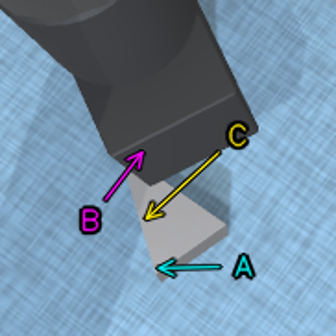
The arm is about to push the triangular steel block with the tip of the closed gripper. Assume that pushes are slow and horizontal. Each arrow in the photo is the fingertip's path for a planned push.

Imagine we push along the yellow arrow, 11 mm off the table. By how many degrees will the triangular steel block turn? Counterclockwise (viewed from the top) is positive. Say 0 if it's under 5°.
50
